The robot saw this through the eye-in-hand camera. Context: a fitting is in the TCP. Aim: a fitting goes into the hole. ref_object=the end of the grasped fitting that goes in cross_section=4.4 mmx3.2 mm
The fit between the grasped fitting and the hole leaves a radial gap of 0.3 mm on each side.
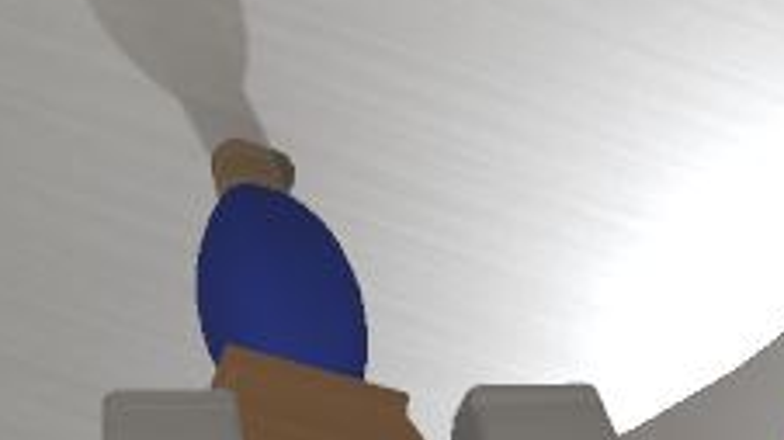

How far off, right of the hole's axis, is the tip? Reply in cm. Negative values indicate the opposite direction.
-0.11
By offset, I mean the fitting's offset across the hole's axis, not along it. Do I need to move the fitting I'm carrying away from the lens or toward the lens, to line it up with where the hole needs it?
I need to move it away from the lens.
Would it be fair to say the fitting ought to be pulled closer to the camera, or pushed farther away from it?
pushed
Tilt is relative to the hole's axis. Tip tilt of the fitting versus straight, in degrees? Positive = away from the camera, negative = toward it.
-2°
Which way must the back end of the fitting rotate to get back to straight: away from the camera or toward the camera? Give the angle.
Toward the camera, 2°
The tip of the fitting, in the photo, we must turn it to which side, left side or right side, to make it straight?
right
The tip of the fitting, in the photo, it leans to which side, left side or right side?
left
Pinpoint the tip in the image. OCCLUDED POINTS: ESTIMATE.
[243, 162]
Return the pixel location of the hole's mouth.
[258, 173]
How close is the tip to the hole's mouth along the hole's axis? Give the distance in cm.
0.15 cm
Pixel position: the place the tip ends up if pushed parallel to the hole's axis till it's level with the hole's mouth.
[244, 155]
